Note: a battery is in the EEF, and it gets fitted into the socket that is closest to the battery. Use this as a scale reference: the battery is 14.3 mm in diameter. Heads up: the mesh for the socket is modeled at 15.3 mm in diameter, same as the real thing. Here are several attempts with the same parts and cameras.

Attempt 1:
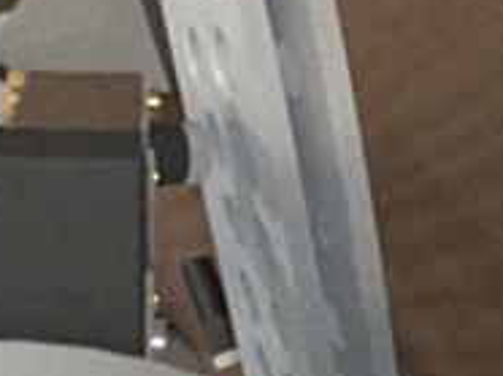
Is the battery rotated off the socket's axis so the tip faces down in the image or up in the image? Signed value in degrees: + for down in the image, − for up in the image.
12
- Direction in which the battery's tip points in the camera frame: [0.94, 0.00, 0.34]

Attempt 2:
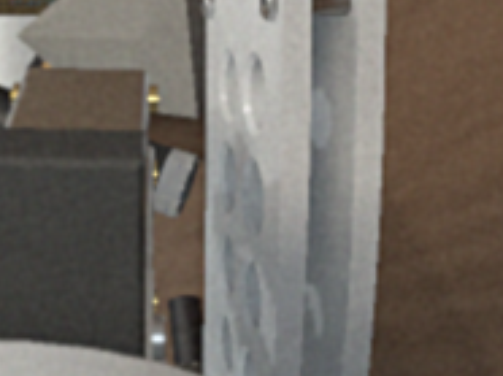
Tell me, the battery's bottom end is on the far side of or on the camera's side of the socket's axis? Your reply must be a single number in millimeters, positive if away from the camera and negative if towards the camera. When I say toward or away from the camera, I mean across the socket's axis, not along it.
4
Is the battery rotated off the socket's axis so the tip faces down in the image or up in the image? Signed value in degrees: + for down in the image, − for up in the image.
22
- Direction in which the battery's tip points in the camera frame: [0.93, 0.31, -0.19]

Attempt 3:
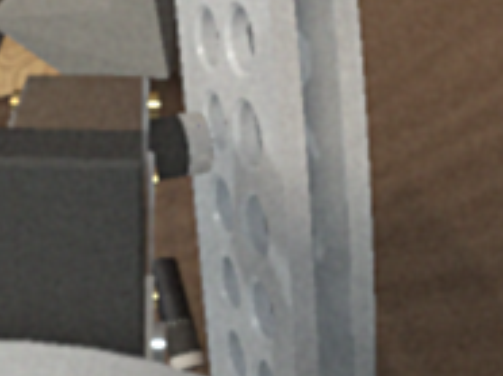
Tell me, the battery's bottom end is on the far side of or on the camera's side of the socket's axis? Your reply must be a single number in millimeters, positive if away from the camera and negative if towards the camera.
0
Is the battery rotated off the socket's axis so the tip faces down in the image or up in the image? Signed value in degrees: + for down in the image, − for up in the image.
0
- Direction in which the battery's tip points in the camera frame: [0.95, -0.11, 0.29]

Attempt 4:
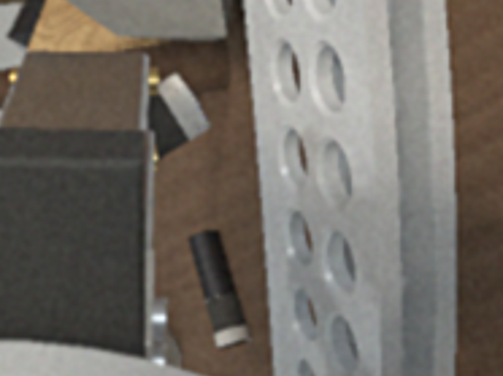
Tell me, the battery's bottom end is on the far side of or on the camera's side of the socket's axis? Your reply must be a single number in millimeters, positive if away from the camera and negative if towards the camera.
5
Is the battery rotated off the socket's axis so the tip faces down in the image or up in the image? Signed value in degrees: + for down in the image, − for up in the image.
-24
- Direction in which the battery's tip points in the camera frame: [0.85, -0.53, 0.08]
